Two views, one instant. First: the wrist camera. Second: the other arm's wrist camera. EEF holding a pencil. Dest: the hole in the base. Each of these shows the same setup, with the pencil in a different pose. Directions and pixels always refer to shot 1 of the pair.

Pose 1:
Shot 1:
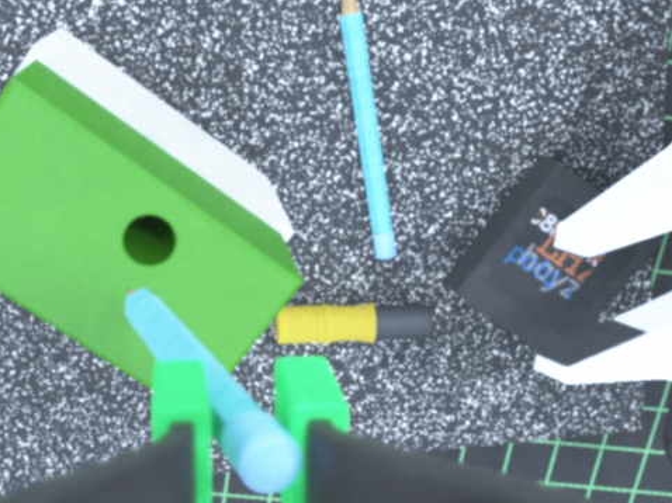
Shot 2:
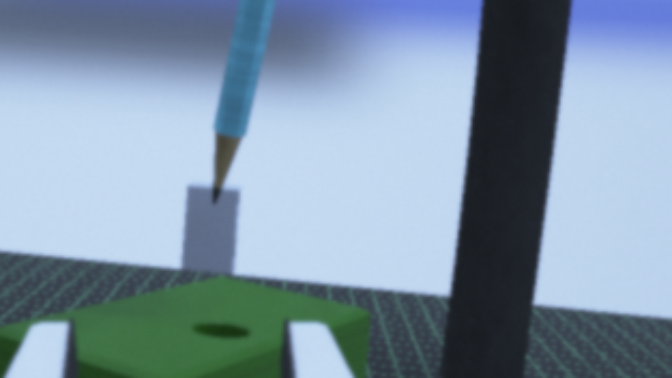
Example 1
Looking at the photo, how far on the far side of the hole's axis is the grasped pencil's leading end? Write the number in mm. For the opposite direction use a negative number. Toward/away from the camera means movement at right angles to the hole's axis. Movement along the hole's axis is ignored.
3.8
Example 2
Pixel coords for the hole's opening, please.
[149, 241]

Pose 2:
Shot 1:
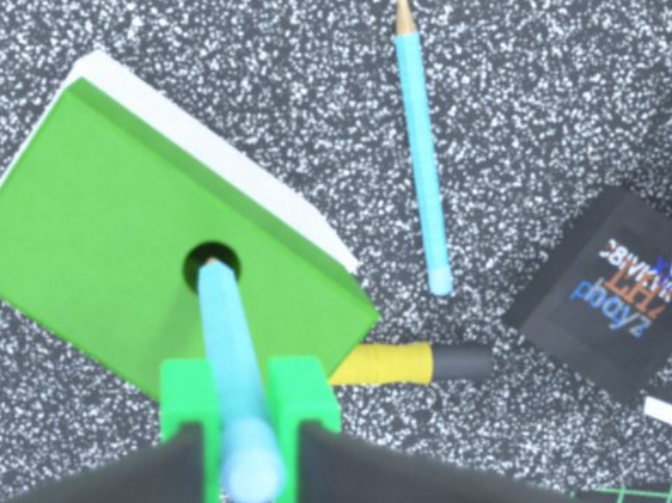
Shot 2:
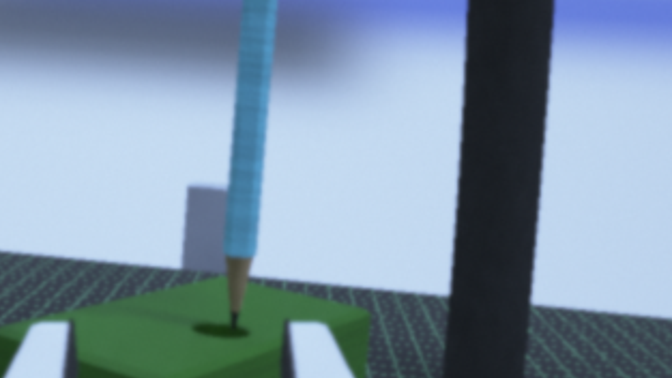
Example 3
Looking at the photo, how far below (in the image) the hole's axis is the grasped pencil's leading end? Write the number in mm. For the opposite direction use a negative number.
-2.5
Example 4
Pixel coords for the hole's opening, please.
[211, 270]

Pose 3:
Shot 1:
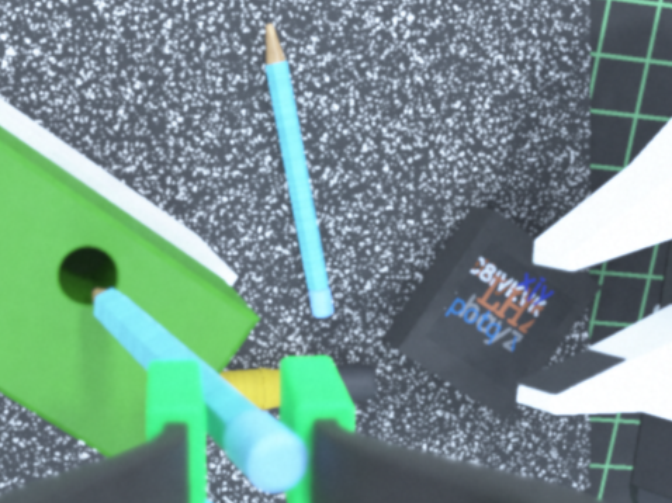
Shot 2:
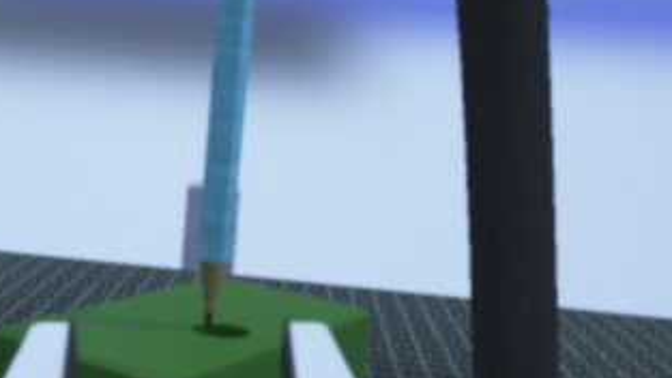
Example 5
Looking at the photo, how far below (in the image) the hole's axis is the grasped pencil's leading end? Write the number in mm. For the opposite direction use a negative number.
2.9
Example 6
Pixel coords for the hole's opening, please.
[88, 276]

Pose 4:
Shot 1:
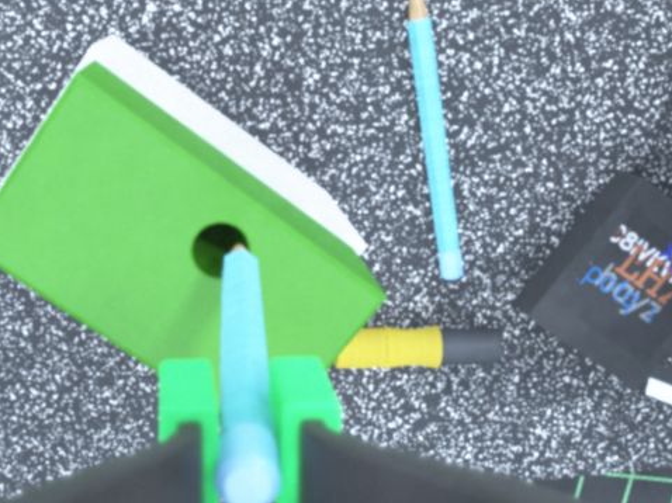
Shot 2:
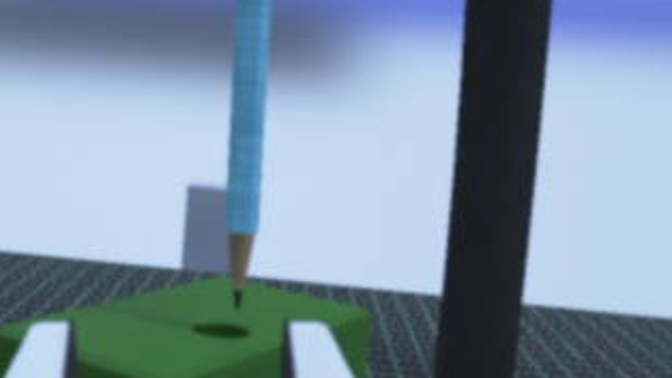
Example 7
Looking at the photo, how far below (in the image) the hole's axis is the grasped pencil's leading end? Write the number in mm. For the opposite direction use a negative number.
-2.8
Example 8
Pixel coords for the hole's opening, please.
[220, 251]
